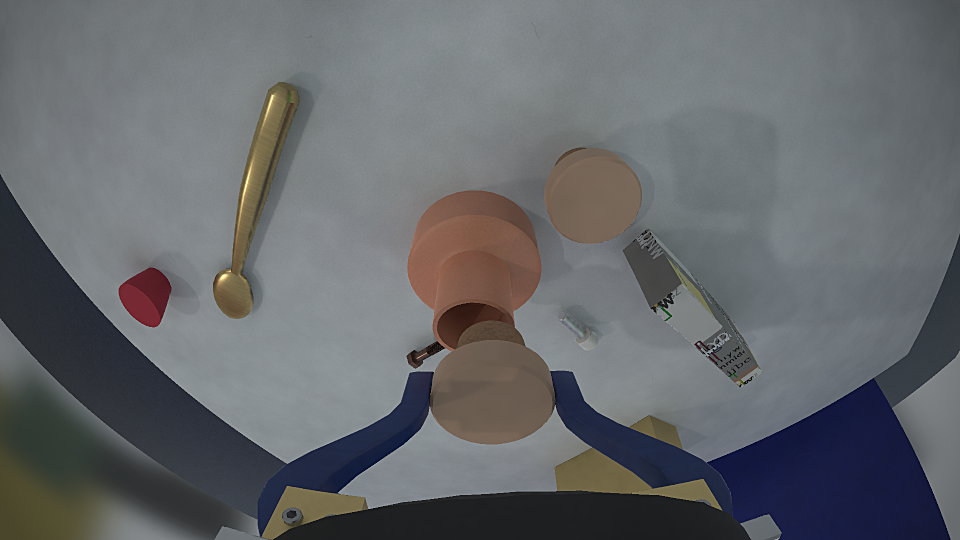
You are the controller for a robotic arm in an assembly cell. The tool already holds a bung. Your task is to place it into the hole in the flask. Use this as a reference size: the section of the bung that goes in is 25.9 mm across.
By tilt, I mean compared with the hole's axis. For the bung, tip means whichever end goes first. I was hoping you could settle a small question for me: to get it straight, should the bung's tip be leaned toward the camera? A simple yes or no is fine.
Yes
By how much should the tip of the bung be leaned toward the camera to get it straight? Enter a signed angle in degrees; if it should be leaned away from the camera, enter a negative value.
10°
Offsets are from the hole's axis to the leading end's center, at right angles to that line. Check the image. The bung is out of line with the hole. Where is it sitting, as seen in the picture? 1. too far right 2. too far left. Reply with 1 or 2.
1
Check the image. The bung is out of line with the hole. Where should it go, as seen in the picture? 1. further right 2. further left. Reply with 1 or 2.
2
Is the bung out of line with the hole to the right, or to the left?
right
